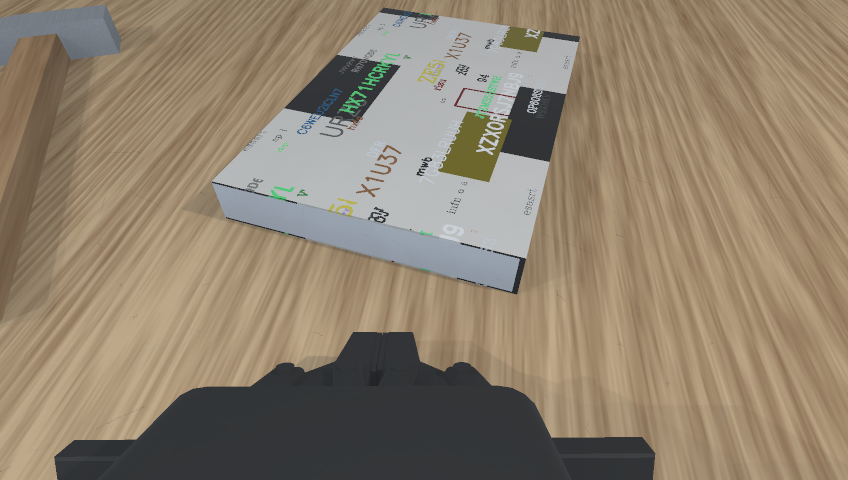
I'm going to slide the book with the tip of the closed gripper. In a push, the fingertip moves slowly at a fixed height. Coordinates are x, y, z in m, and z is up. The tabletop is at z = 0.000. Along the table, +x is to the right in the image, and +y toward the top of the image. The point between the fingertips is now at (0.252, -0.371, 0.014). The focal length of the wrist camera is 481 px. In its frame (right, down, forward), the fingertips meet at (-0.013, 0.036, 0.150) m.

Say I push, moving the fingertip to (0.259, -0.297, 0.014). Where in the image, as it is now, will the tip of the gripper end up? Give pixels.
(408, 196)

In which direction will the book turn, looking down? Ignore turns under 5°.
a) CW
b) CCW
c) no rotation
c
